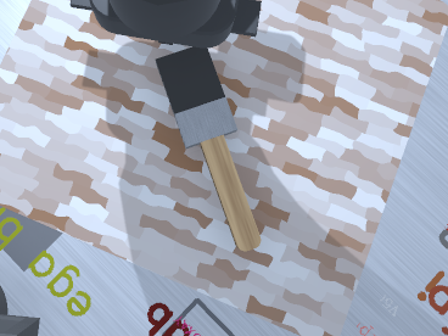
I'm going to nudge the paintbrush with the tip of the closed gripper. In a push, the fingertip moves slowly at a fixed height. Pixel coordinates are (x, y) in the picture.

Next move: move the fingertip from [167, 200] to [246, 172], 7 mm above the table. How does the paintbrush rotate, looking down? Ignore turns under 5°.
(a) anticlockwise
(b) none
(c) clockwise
a
